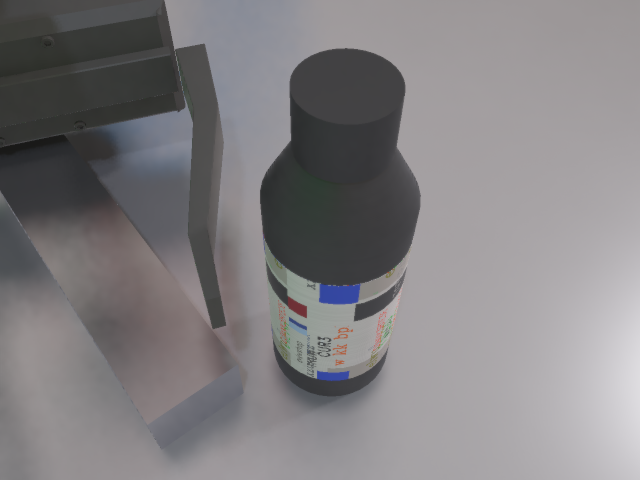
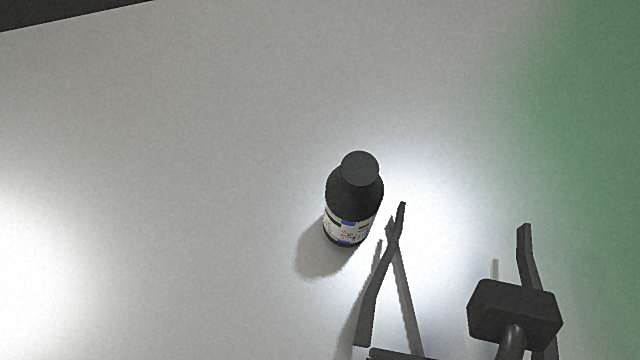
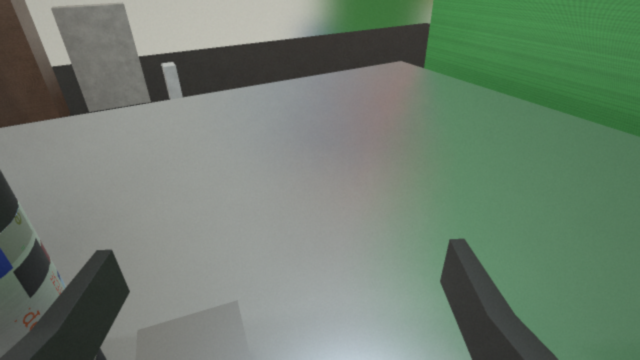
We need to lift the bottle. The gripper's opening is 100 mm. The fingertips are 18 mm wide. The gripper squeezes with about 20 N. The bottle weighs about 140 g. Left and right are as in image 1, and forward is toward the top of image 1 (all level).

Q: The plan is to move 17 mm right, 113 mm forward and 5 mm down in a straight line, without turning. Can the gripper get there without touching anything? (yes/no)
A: yes
